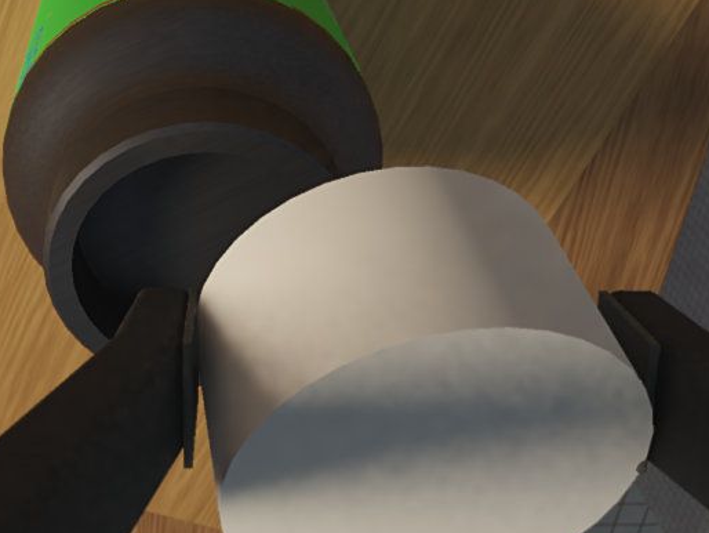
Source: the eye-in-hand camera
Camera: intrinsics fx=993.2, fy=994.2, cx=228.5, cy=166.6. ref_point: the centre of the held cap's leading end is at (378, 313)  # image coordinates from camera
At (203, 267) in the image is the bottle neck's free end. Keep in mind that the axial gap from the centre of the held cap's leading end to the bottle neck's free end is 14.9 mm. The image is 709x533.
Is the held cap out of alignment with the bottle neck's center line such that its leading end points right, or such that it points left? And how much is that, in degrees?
2° left

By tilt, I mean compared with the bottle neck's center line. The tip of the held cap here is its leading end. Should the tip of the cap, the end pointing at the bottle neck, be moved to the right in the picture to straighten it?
Yes

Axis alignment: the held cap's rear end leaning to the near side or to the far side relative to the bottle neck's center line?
far side

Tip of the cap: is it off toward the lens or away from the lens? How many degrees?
Toward the lens, 9°

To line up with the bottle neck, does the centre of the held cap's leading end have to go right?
no

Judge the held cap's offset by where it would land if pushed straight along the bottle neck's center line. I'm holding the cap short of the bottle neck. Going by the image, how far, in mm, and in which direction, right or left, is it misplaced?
27 mm, right

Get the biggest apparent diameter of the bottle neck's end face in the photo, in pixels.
305

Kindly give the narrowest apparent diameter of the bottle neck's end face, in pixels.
253

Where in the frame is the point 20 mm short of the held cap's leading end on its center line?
(413, 413)

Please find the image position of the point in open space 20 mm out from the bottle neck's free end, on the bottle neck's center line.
(209, 342)

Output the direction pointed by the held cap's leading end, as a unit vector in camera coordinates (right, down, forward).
[-0.13, -0.60, 0.79]

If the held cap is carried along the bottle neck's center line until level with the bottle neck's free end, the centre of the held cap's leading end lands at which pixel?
(360, 261)

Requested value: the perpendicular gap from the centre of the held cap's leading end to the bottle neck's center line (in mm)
27
